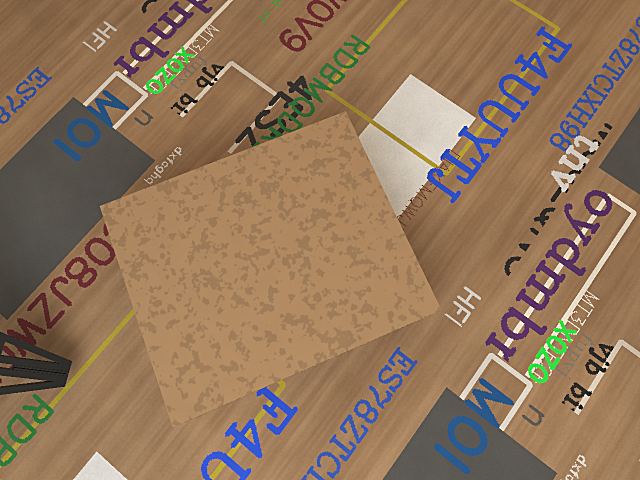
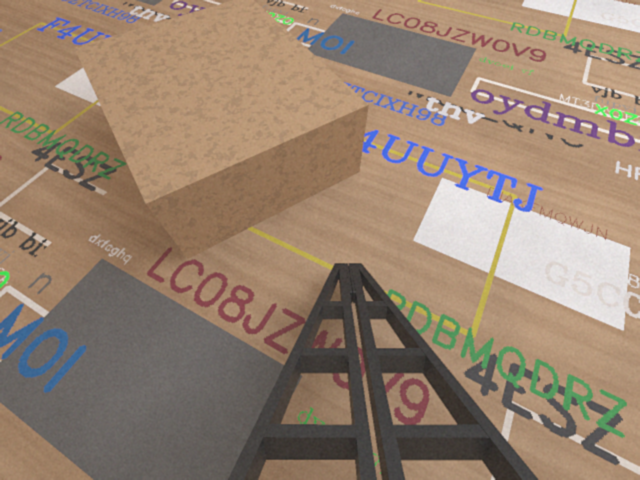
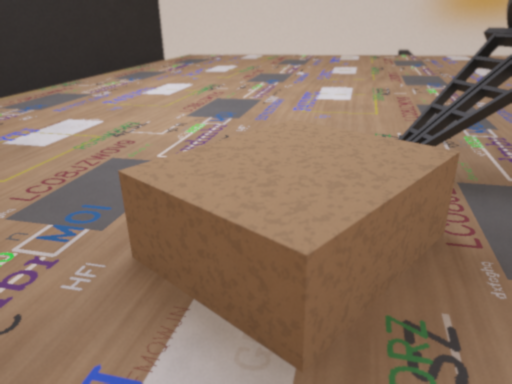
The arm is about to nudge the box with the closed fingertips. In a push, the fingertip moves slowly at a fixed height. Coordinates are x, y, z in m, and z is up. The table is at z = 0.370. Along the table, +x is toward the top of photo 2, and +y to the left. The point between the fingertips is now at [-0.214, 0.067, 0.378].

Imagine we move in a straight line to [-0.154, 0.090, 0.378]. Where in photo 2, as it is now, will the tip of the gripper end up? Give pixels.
[293, 157]

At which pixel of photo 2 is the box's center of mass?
[221, 112]

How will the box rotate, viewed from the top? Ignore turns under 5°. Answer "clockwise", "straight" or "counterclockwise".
counterclockwise
